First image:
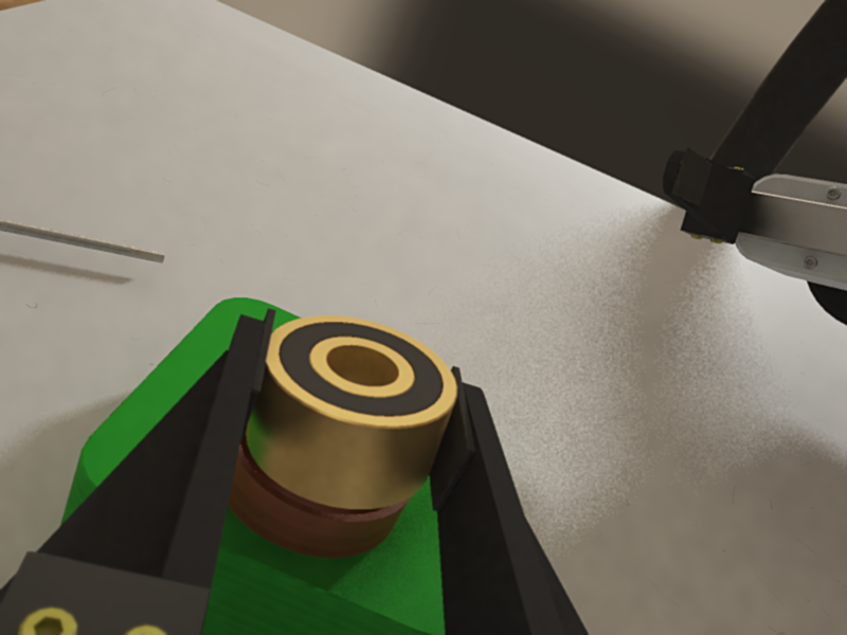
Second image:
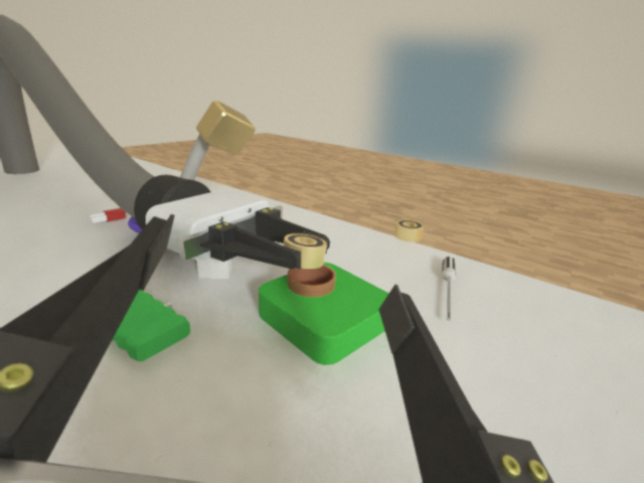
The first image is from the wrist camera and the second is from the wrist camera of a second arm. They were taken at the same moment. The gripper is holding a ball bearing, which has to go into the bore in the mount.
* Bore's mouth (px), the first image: (326, 445)
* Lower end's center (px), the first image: (341, 442)
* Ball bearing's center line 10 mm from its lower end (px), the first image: (353, 398)
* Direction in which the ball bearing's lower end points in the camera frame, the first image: [-0.27, 0.86, 0.44]
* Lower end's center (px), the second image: (302, 260)
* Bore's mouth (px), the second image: (311, 273)
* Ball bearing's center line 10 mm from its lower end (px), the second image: (304, 248)
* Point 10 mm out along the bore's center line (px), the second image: (312, 262)
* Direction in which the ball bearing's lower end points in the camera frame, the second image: [-0.16, 0.94, 0.31]
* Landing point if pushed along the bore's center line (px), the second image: (302, 270)
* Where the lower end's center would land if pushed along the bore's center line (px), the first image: (324, 477)
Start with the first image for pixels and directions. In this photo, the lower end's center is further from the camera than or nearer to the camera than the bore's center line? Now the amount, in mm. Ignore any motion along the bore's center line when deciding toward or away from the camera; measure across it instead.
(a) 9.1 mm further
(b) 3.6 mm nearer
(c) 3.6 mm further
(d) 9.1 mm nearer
d
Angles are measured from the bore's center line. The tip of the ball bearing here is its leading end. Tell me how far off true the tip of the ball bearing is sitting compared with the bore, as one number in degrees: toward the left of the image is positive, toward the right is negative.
-8°
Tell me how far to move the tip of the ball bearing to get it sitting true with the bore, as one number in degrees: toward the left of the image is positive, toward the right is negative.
8°
